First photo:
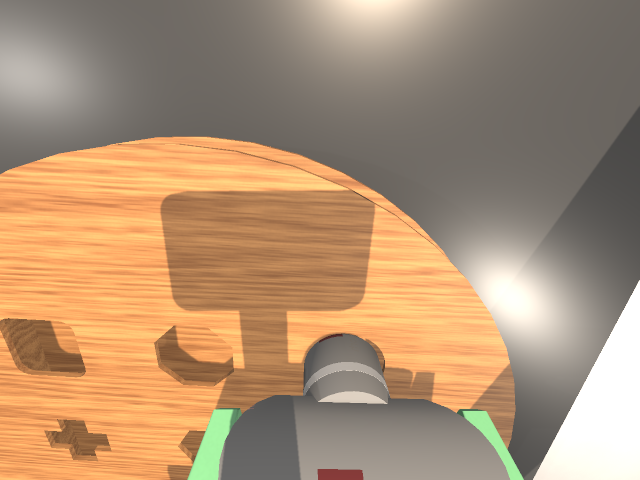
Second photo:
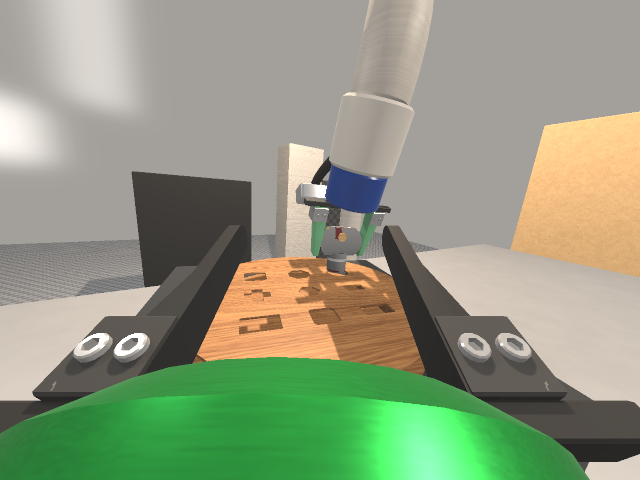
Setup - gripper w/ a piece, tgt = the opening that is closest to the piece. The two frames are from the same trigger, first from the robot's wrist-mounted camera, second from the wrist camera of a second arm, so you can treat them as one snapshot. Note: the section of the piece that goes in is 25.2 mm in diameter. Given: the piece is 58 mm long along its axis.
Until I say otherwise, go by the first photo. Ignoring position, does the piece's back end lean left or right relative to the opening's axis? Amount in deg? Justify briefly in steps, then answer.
Tip at (341, 363)
30 mm back along its center line: (352, 447)
If it were straight, that would be at (347, 453)
The difference has a component of 5.1 px right
At about 4.01 px/mm, that's 5.1 / 4.01 = 1.3 mm
Its back end leans asin(1.3 / 30) = 2° that way, so its tip points left
So: Right, 2°
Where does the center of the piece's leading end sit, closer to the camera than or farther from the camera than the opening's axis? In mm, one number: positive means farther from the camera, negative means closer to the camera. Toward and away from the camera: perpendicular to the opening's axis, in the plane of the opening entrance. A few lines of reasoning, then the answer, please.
The first photo: tip at (341, 363), opening at (345, 365)
The second photo: tip at (335, 269), opening at (337, 272)
Let g be the gap along the axis, d the offset away from the first photo's camera, and s the offset to the right in the first photo
s ≈ -1.4 mm
In the first photo it looks -0.9 mm out along the axis: 0.71 g + 0.71 d + 0.01 s = -0.9
In the second photo it looks 2.6 mm out along the axis: 0.94 g - 0.29 d + 0.19 s = 2.6
Solving: g = 2.0 mm, d = -3.3 mm
So: -3.3
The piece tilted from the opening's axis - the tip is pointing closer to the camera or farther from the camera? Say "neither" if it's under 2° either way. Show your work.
If it were straight, the piece would be seen about 45° from end-on
It's seen about 41° from end-on
Its back end leans 45 - 41 = 4° closer to the camera, so its tip points farther from the camera
So: Farther
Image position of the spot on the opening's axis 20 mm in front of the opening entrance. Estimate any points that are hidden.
(350, 418)
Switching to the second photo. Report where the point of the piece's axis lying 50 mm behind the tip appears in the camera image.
(339, 233)
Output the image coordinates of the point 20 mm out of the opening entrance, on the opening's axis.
(339, 257)
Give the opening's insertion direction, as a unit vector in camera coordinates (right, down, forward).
[-0.08, 0.97, 0.23]
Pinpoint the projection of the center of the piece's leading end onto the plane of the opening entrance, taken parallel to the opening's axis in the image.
(335, 271)
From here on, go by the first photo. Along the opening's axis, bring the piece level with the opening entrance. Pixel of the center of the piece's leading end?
(340, 359)
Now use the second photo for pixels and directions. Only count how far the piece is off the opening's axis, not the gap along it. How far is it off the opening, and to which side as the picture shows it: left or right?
2.9 mm to the left
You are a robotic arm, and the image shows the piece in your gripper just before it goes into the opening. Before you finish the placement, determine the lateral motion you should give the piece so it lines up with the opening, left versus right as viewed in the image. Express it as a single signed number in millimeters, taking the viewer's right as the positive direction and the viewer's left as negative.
+2.9 mm
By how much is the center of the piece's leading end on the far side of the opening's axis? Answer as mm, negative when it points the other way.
1.9
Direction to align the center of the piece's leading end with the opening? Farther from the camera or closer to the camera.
Closer
